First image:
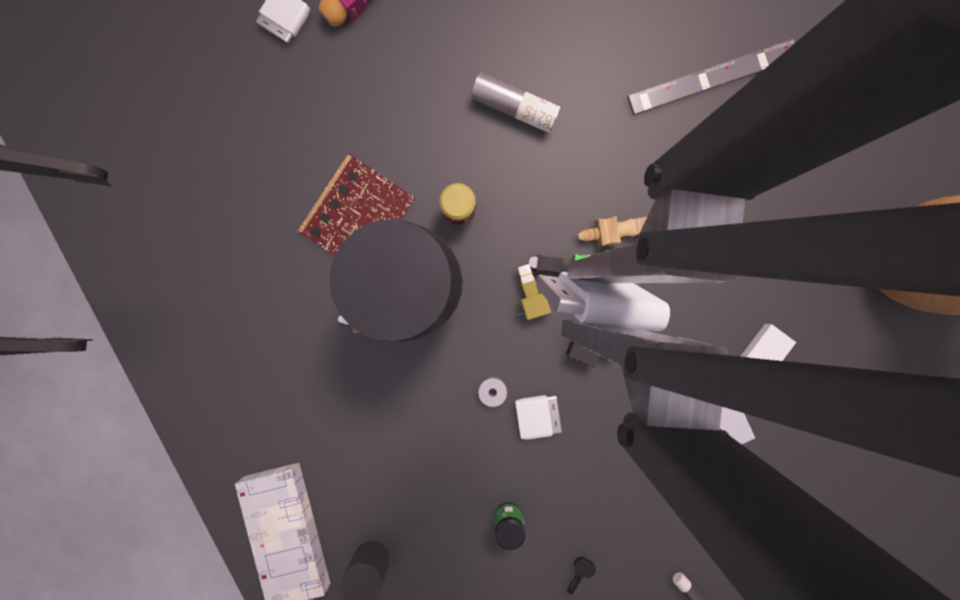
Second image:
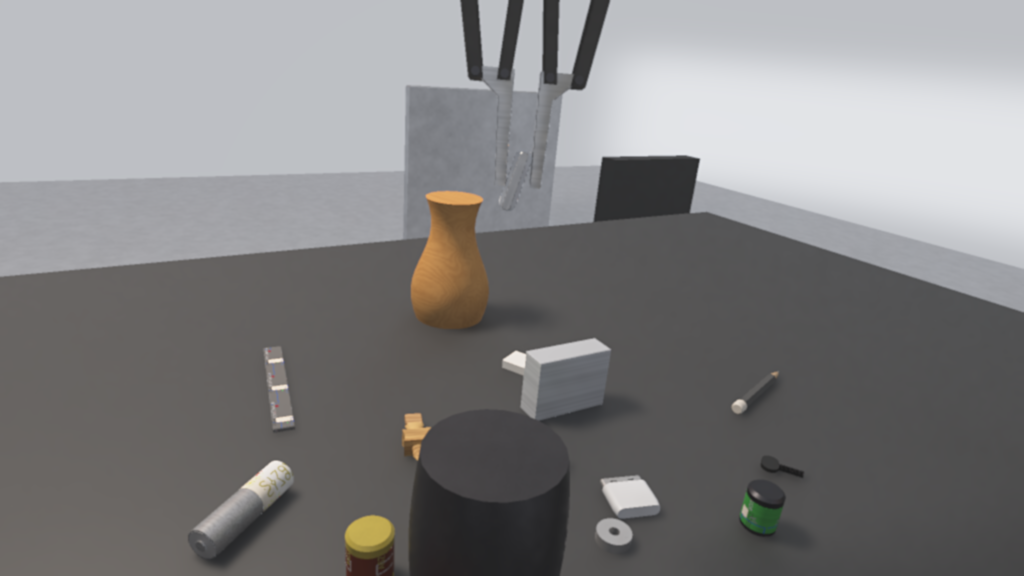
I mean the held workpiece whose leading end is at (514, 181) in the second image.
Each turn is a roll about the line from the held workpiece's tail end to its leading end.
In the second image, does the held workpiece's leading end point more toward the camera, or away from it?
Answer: toward

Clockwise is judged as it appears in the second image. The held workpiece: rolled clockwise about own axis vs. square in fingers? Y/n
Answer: yes

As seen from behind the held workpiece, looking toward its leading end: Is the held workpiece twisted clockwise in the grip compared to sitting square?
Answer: no

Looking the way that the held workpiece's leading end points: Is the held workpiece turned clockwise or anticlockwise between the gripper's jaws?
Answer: anticlockwise
